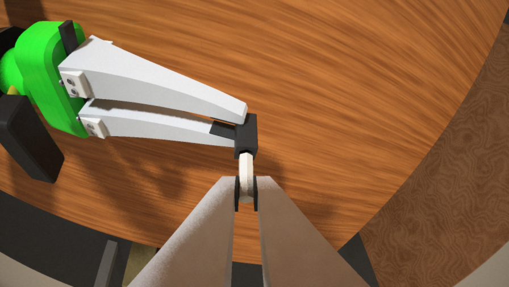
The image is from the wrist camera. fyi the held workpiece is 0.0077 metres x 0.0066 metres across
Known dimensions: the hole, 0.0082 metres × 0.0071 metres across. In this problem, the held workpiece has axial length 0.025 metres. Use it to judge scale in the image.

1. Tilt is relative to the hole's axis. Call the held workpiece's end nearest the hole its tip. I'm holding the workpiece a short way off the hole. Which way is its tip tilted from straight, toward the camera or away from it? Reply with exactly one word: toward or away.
away
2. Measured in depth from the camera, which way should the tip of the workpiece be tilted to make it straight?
Toward the camera
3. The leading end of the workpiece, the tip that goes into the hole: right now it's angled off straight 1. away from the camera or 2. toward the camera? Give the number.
1
